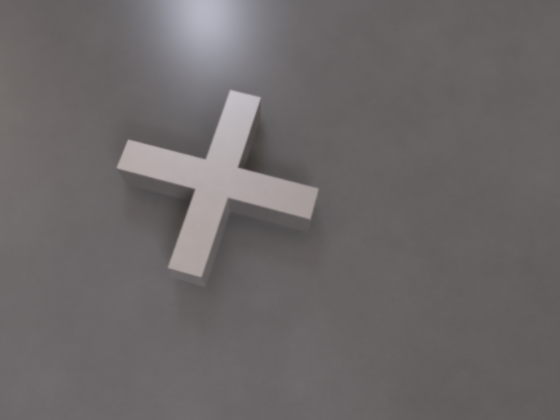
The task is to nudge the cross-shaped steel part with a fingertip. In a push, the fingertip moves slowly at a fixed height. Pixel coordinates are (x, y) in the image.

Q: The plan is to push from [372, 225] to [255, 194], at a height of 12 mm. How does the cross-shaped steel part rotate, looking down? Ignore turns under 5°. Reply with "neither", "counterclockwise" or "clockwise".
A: neither
